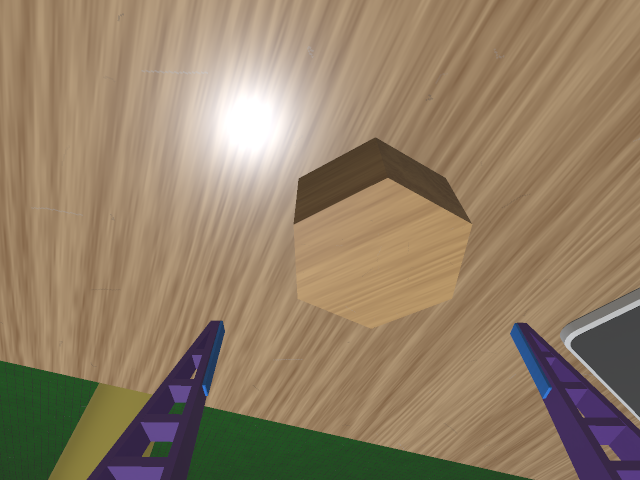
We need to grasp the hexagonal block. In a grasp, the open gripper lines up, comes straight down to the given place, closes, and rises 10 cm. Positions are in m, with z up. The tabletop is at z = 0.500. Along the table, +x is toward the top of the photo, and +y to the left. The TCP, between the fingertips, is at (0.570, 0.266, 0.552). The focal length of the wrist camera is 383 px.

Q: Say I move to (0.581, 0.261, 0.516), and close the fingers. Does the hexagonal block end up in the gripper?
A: Yes.
